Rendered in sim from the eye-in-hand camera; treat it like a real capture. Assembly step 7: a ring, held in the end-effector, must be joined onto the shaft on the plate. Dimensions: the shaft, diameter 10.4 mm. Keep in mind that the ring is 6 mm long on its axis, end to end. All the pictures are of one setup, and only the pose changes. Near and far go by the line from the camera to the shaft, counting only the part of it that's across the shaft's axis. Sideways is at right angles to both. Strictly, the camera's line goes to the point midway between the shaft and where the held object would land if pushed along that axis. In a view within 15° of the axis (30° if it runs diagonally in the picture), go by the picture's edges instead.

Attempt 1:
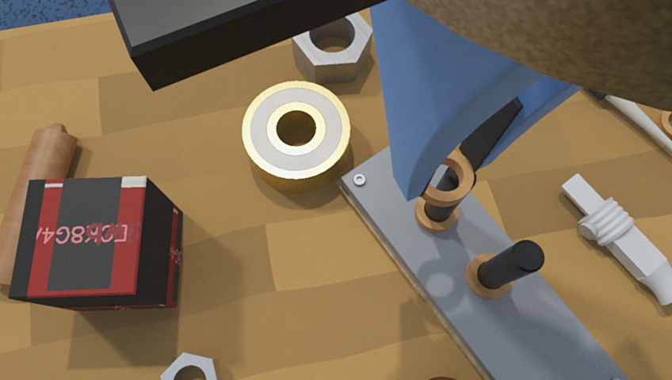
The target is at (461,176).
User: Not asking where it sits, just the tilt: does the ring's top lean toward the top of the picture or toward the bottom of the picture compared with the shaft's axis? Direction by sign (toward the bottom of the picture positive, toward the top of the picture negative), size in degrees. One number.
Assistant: -1

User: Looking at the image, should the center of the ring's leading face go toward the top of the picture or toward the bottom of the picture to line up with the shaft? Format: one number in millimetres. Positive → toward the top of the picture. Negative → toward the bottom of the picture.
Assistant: 4.4

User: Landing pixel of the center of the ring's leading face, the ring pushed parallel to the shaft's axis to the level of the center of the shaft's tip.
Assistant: (436,188)

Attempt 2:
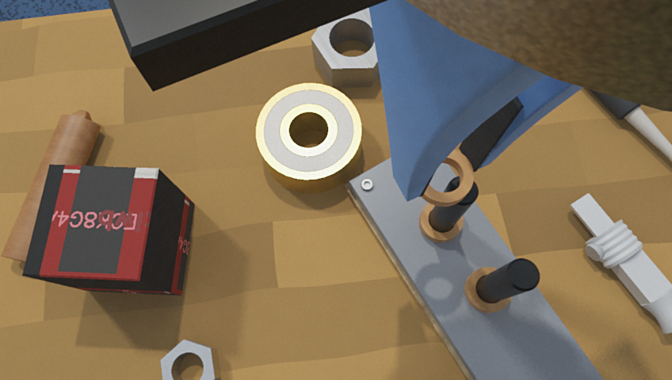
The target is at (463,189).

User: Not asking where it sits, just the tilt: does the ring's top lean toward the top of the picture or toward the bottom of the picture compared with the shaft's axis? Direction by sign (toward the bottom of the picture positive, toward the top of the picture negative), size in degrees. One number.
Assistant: 3

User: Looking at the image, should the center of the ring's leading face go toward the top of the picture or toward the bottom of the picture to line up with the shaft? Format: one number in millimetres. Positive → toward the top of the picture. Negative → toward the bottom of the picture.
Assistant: 0.1

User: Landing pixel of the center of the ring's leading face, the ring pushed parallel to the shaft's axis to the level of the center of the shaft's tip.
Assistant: (436,190)

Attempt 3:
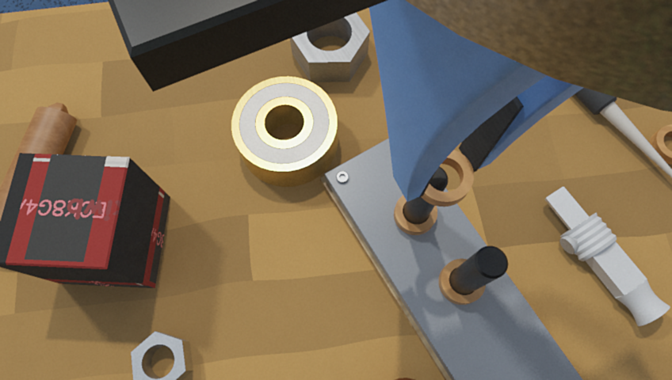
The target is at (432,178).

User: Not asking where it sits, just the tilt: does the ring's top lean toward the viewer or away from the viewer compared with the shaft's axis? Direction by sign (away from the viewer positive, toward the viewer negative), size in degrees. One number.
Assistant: -2

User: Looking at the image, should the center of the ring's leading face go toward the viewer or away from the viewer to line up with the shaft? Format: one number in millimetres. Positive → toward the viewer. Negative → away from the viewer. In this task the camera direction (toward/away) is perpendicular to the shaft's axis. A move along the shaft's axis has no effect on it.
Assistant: -3.0

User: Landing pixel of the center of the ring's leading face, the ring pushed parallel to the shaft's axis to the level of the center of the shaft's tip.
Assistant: (436,189)

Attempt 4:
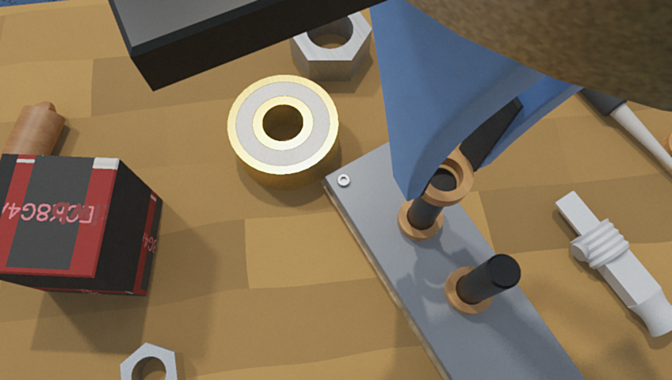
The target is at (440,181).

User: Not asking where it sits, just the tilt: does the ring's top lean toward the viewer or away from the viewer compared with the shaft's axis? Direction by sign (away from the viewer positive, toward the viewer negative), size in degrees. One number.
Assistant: 0

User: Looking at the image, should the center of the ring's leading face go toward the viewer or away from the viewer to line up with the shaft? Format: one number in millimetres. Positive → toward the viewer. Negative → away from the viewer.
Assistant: 0.0

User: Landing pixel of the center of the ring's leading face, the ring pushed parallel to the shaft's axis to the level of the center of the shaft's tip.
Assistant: (440,181)

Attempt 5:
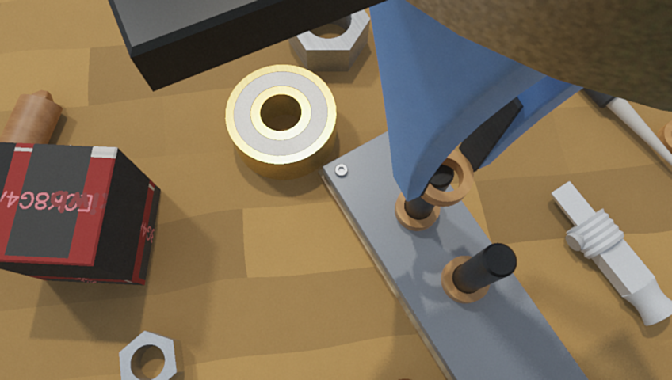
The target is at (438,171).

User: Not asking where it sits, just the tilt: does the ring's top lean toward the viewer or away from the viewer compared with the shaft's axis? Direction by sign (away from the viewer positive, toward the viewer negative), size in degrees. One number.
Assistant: 0

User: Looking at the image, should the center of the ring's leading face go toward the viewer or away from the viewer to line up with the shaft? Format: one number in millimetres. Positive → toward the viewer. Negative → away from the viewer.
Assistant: -2.5

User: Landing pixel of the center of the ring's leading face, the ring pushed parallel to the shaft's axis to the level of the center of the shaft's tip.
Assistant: (440,181)

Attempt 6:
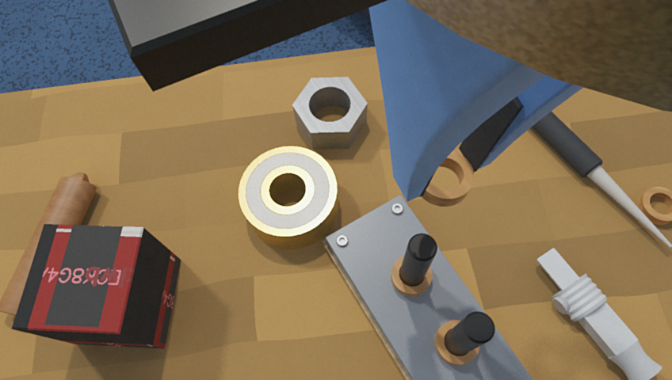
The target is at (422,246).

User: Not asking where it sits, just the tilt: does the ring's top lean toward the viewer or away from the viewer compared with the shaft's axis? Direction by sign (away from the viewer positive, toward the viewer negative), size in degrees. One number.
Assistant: 4

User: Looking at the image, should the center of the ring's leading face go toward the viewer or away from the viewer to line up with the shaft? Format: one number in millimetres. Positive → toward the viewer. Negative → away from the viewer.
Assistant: 11.7

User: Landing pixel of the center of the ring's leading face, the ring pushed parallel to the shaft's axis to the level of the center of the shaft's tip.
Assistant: (429,216)

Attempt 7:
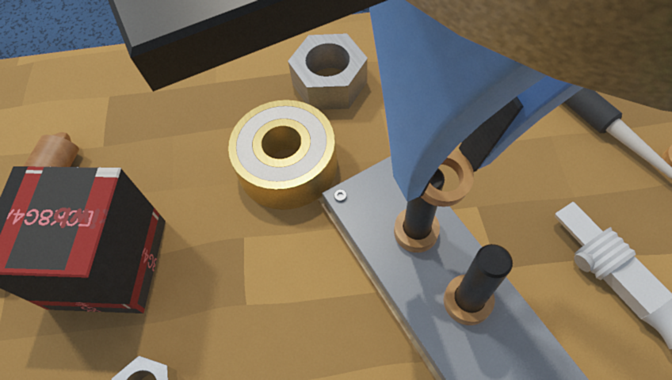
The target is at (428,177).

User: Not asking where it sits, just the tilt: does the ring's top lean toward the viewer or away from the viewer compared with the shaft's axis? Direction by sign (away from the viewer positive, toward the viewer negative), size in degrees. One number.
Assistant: -8

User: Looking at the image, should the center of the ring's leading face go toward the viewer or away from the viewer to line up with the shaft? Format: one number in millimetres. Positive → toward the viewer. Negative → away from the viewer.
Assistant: -1.1

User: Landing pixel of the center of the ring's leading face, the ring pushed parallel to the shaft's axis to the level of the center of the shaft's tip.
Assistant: (440,183)

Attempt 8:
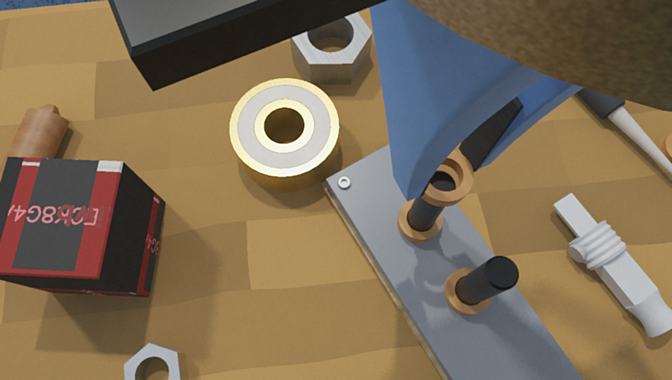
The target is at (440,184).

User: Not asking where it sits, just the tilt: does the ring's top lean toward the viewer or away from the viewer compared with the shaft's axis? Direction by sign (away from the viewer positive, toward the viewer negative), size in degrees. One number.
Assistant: 0

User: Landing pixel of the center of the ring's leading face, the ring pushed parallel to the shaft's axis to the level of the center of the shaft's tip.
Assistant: (439,184)
